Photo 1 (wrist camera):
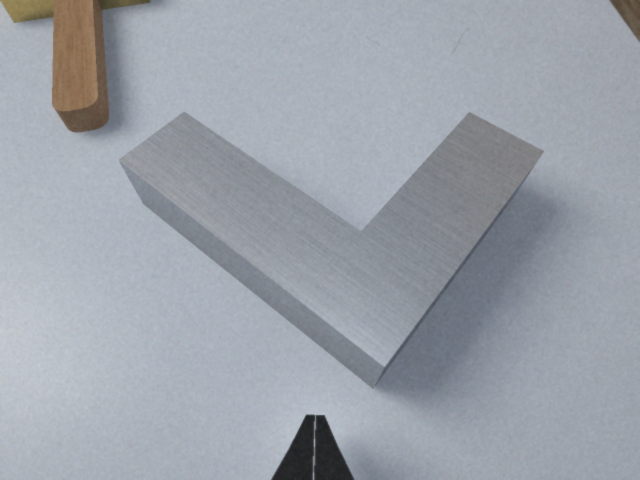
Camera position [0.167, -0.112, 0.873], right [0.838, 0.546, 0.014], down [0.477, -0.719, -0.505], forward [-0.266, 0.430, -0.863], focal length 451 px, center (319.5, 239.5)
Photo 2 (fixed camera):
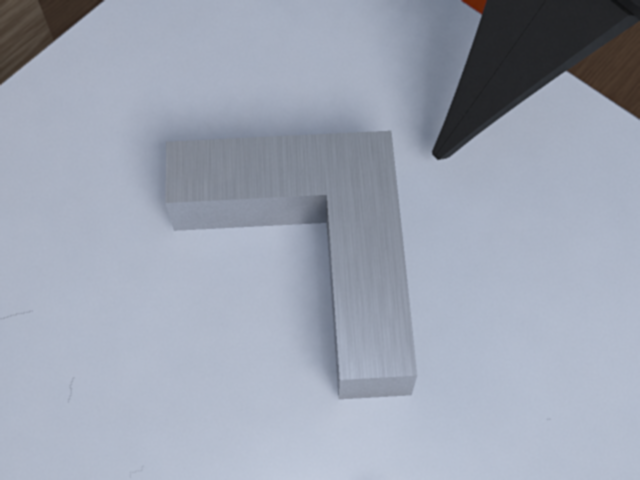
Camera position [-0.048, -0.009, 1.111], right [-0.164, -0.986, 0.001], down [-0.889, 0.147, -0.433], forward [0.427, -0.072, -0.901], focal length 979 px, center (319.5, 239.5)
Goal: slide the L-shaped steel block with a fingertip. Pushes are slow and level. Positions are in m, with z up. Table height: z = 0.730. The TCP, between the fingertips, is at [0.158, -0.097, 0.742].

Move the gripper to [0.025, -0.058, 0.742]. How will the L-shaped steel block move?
It slides along with almost no turn.
